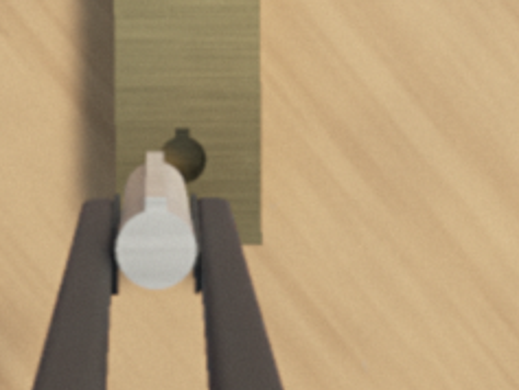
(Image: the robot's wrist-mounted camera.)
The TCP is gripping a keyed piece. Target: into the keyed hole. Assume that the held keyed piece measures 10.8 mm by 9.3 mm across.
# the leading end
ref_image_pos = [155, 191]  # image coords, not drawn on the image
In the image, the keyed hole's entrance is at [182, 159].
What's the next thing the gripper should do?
Shift the keyed piece 5 mm to the right and 1 mm toward the bottom of the picture. Then guide it straight in.

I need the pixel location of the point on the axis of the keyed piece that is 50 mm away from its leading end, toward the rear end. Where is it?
[156, 245]

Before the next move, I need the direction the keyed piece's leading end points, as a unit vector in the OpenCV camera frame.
[-0.03, -0.02, 1.00]

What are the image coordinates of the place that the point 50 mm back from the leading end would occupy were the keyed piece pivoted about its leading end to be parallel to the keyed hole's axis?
[155, 245]

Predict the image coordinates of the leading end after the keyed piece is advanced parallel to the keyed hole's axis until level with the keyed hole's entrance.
[154, 153]
